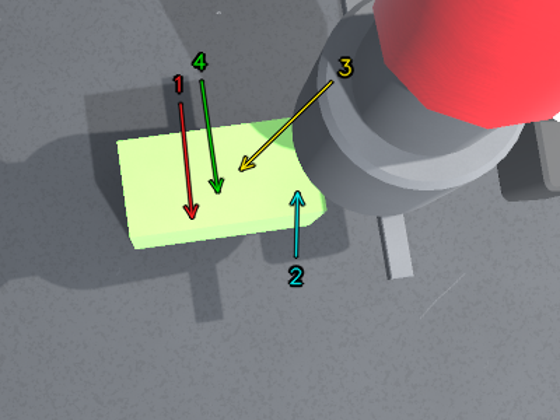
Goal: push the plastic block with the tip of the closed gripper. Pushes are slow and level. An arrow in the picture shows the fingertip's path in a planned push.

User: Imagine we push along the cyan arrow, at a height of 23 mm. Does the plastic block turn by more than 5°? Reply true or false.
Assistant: true
